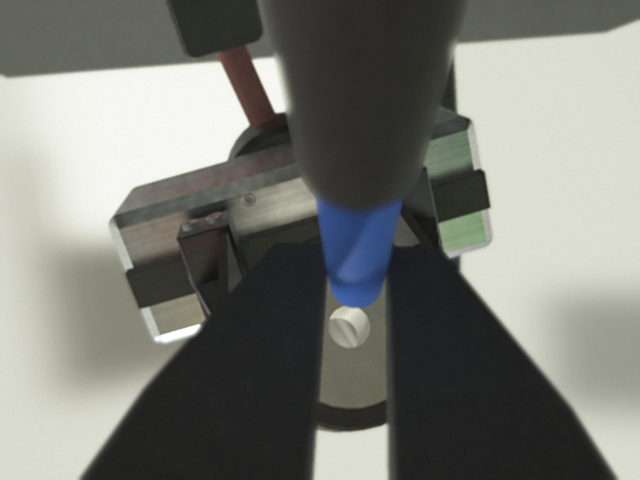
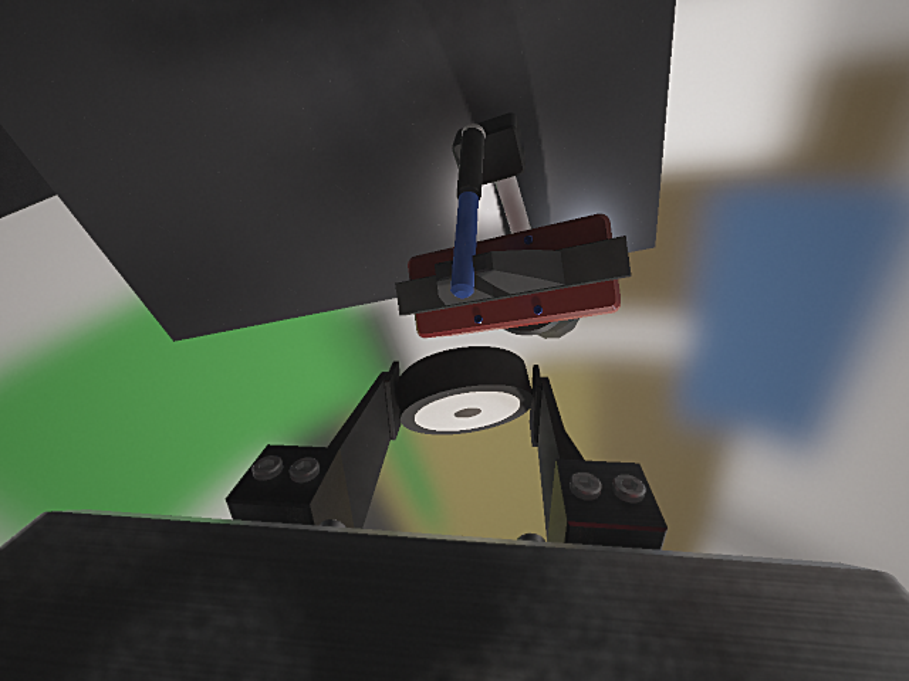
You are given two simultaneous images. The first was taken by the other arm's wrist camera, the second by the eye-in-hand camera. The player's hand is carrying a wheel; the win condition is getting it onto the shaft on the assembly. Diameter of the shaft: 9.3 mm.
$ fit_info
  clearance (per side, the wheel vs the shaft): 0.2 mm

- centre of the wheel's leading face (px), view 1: (349, 326)
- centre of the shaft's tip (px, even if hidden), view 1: (356, 284)
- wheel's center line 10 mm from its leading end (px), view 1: (341, 334)
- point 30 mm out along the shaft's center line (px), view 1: (355, 313)
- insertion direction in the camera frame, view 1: [-0.05, -0.29, -0.96]
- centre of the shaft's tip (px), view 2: (461, 294)
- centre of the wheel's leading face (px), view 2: (461, 376)
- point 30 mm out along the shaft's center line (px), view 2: (456, 363)
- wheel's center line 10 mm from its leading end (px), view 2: (466, 402)
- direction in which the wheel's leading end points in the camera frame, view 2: [-0.14, -0.86, 0.49]
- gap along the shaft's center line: 3.44 cm
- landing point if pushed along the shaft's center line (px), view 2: (466, 297)
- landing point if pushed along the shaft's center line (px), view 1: (348, 297)
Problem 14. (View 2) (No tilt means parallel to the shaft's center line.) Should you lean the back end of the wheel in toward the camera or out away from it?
away
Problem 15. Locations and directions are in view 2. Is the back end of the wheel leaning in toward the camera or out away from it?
toward
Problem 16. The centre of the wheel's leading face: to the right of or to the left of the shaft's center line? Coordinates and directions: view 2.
right
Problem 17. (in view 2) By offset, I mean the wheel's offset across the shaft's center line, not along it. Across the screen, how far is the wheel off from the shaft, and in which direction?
2.1 mm to the right
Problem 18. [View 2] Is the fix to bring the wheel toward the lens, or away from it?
Toward the lens, 1.5 mm.
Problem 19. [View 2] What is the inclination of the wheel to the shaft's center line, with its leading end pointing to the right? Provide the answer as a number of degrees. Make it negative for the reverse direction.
-12
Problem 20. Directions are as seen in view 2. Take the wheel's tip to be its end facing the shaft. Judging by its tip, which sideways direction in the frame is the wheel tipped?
Left
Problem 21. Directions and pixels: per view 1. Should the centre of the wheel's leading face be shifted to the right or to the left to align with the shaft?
right
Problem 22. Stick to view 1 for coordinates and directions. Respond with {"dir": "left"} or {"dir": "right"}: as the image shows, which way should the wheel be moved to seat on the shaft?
{"dir": "right"}
